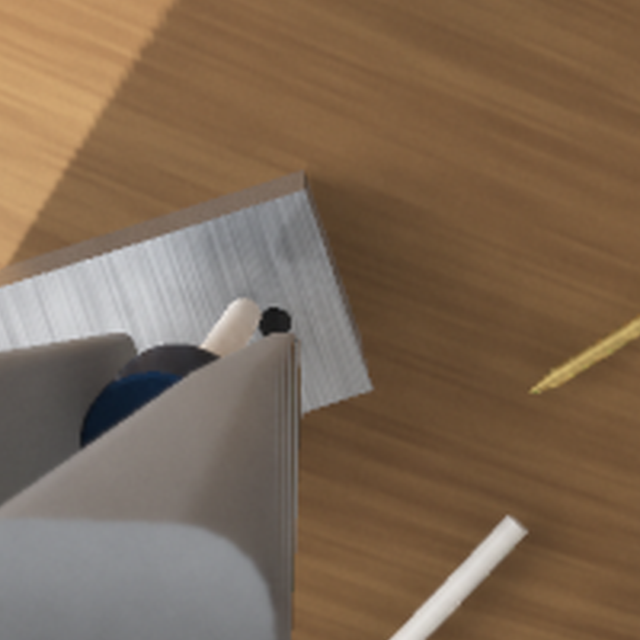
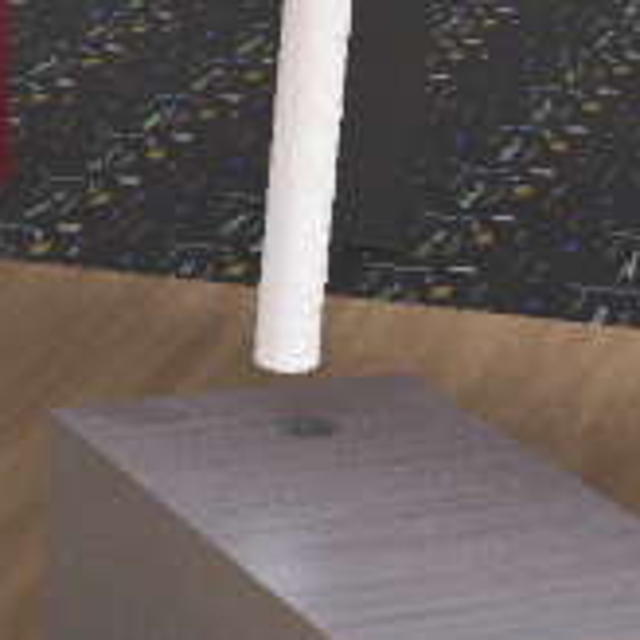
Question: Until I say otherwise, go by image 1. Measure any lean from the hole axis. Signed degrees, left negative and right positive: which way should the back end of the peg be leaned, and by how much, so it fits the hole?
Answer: +4°
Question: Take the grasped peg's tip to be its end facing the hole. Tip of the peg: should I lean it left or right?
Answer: Left.
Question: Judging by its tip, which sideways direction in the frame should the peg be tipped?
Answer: Left
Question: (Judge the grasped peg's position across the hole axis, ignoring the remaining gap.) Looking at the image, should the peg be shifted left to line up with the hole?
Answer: No
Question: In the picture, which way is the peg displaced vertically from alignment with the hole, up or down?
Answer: Up
